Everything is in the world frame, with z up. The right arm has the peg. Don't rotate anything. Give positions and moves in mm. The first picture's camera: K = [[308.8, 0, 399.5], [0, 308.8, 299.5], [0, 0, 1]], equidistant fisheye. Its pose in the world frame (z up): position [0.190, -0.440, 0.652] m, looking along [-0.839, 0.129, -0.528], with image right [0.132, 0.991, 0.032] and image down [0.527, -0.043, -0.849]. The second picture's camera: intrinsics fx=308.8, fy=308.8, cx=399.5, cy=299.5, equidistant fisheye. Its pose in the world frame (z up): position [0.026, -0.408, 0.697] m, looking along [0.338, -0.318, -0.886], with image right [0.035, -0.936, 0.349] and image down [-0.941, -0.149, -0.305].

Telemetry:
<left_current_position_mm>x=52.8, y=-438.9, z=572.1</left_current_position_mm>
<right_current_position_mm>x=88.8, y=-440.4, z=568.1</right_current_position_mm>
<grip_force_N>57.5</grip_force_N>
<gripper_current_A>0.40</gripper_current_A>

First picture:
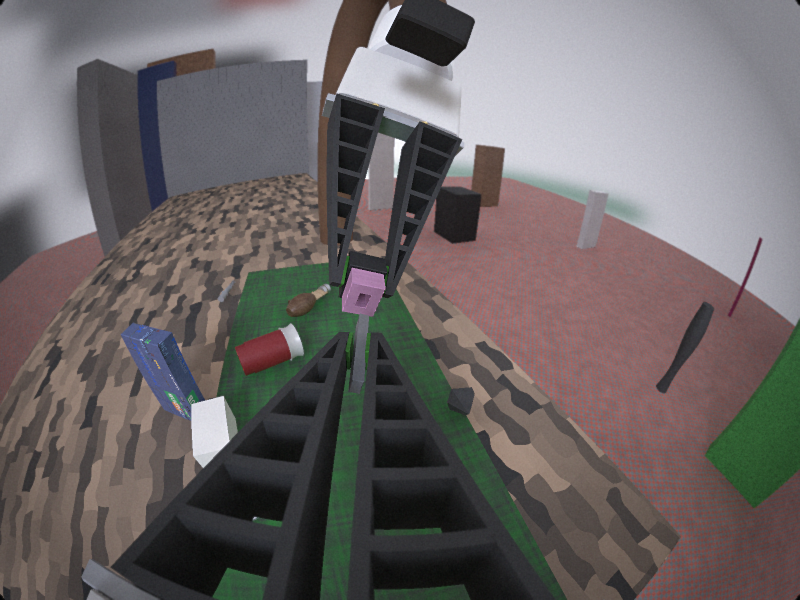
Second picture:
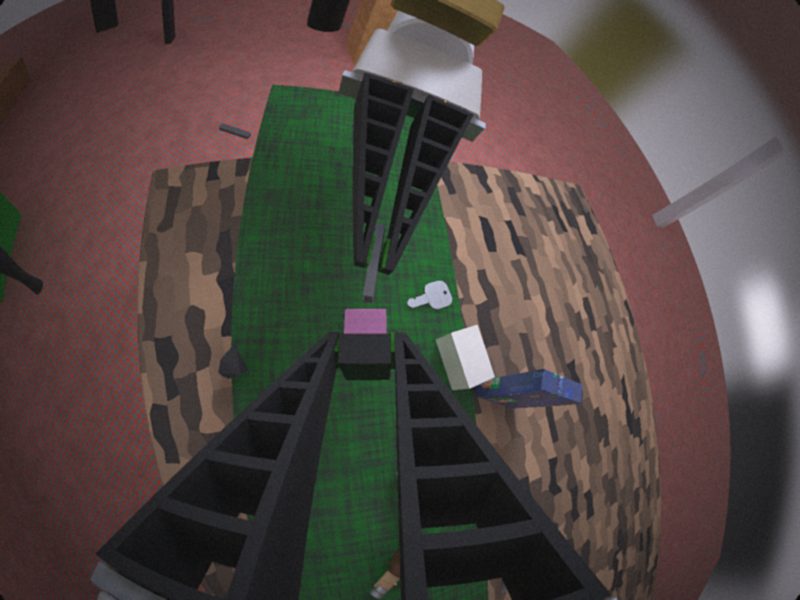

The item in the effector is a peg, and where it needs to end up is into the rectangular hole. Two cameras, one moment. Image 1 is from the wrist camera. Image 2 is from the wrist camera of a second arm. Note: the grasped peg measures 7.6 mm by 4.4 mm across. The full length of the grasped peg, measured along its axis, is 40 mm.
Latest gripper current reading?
0.40 A
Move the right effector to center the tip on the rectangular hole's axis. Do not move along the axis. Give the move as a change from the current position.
x=0.4, y=0.7, z=1.8
